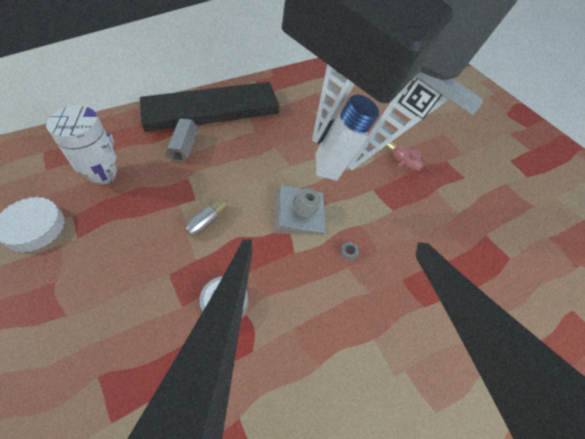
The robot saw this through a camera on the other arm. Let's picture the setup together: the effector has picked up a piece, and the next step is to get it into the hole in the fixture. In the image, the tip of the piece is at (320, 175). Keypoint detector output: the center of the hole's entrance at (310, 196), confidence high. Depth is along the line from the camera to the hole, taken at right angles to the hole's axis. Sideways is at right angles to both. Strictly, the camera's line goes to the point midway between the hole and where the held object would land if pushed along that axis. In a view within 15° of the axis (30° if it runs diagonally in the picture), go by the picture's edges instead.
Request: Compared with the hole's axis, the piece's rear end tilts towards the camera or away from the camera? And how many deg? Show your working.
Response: Tip at (320, 175)
50 mm back along its center line: (351, 127)
If it were straight, that would be at (348, 125)
The difference has a component of 0.2 px towards the camera
At about 0.9 px/mm, that's 0.2 / 0.9 = 0.2 mm
Its rear end leans asin(0.2 / 50) = 0° that way
Answer: 0°

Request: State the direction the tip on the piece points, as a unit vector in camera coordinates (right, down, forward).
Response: [-0.33, 0.53, 0.78]

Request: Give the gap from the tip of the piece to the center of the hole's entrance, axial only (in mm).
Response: 27.6 mm

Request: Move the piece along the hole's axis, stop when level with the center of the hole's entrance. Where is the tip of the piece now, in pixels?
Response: (308, 196)
